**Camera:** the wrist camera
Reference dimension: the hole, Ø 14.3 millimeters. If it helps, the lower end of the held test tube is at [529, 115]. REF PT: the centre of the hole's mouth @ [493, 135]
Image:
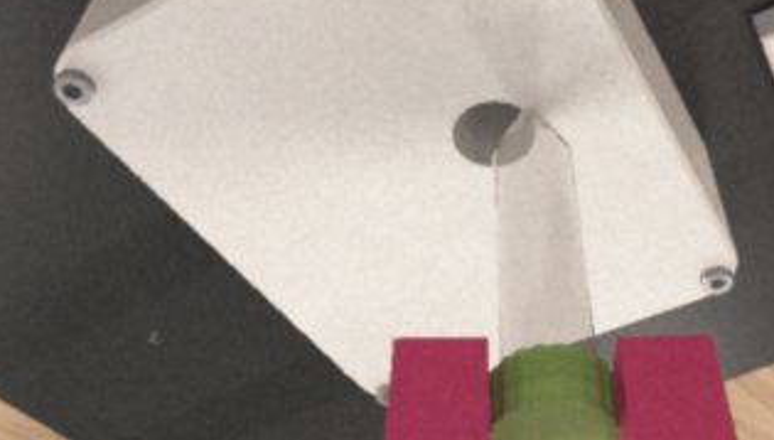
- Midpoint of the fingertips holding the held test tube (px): [549, 366]
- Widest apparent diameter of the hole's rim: 84 px
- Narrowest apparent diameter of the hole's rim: 65 px
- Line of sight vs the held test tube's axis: 37°
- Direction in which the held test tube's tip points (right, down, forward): [-0.01, -0.68, 0.74]
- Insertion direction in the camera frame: [-0.01, -0.68, 0.74]
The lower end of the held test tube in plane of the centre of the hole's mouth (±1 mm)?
Yes
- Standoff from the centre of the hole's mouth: 0 mm
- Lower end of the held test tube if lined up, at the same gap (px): [493, 135]
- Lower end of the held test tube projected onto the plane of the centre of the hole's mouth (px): [529, 114]
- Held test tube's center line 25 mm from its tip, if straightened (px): [537, 217]
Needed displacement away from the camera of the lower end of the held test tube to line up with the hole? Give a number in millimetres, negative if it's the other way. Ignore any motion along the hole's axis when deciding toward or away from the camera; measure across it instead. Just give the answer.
4
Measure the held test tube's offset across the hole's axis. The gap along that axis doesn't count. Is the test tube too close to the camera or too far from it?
Too close
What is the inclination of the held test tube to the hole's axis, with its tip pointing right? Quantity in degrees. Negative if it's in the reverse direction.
0
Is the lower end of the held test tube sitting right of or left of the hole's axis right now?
Right
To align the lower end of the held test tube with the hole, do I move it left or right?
Left
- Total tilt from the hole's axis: 0°
